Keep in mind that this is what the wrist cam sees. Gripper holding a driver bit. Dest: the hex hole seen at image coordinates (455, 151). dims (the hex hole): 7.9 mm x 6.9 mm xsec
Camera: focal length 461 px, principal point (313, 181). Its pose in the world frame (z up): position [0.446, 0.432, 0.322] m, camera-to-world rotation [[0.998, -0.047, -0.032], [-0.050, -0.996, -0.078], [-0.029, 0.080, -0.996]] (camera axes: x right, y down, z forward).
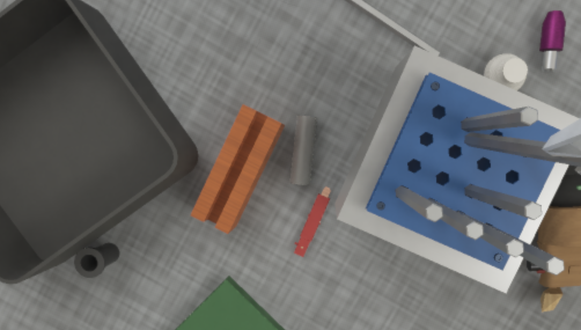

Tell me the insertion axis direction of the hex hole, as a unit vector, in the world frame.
[0.00, 0.00, -1.00]

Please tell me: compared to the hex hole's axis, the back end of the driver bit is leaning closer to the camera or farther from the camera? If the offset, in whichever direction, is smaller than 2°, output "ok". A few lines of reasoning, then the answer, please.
If it were straight, the driver bit would be seen about 17° from end-on
It's seen about 31° from end-on
Its back end leans 31 - 17 = 14° farther from the camera, so its leading end points closer to the camera
So: farther

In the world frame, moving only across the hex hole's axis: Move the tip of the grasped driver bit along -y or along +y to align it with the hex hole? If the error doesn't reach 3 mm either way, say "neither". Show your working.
Move down in the image ≈ 6.4 mm, along [-0.06, -1.00, 0.00]
Move farther from the camera ≈ -4.9 mm, along [1.00, -0.06, 0.00]
y: 6.4 × -1.0 + -4.9 × -0.06 = -6.1 mm
So: -y

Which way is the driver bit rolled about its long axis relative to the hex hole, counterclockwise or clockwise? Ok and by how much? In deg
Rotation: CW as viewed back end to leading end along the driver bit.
clockwise, 9°

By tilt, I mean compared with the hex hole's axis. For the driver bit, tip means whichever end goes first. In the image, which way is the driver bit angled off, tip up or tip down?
Tip up

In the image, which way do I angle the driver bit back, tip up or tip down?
Tip down

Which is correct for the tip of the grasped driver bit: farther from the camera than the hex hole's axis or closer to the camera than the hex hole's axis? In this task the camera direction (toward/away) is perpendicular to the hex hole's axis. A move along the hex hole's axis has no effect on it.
farther

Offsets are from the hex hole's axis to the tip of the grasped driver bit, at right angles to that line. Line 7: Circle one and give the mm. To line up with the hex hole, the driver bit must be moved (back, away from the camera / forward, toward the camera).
Forward, toward the camera, 4.9 mm

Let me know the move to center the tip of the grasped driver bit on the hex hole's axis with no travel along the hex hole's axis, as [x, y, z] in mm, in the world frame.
[-5.2, -6.1, 0.0]

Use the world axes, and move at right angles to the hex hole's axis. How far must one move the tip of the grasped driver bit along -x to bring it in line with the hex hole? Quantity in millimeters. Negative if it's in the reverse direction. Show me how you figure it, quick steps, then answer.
Move down in the image ≈ 6.4 mm, along [-0.06, -1.00, 0.00]
Move farther from the camera ≈ -4.9 mm, along [1.00, -0.06, 0.00]
x: 6.4 × -0.06 + -4.9 × 1.0 = -5.3 mm
So: 5.3
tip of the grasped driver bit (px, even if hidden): (469, 139)
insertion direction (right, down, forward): [0.03, -0.08, 1.00]
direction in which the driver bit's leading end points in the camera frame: [-0.21, -0.17, 0.96]
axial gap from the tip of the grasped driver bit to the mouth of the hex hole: 7.6 mm
